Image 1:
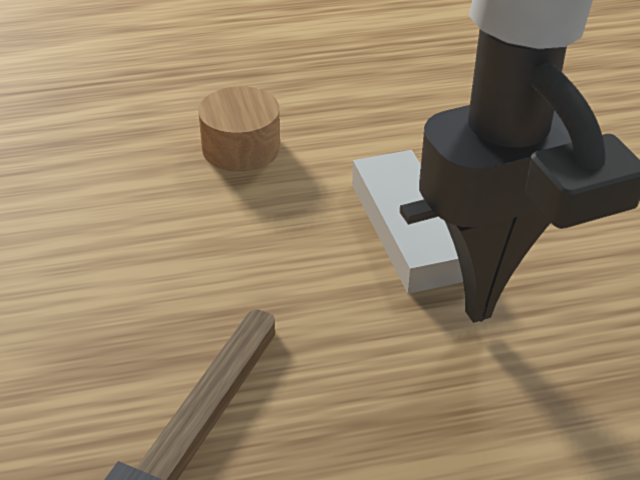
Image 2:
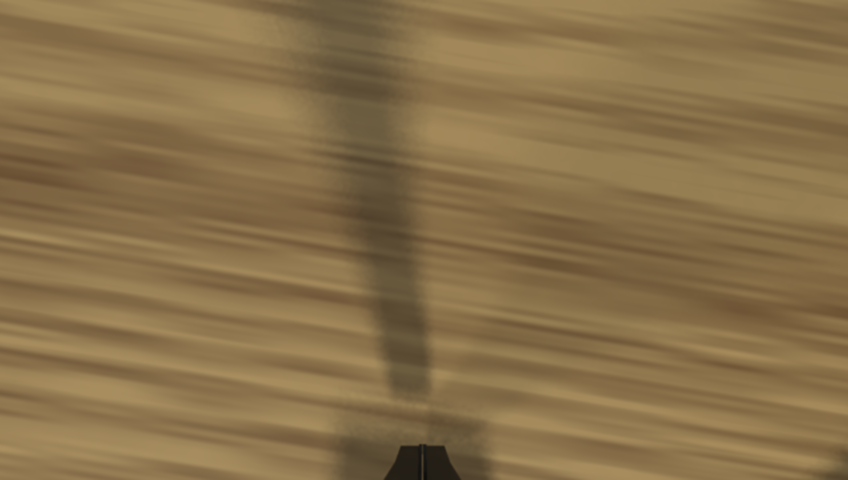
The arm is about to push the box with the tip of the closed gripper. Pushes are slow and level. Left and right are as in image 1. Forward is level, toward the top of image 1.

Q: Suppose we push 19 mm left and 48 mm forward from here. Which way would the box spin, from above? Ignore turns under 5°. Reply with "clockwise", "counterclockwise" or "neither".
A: neither
